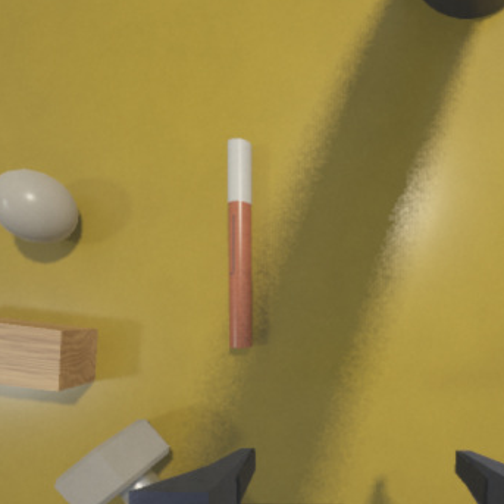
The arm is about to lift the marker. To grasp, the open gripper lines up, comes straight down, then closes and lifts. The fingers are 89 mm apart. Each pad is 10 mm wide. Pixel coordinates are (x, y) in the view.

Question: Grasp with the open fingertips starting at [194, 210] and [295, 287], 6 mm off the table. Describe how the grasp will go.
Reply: It's held firmly, and lifts cleanly.
